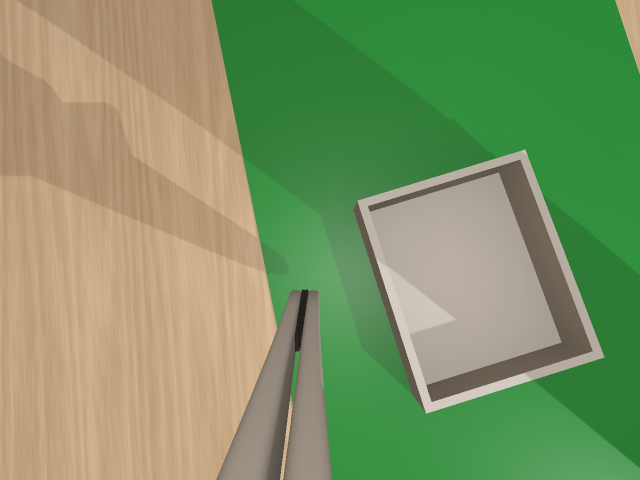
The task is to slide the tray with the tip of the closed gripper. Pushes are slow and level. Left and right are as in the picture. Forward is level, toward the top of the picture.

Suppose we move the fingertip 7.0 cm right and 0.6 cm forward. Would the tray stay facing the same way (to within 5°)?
Yes
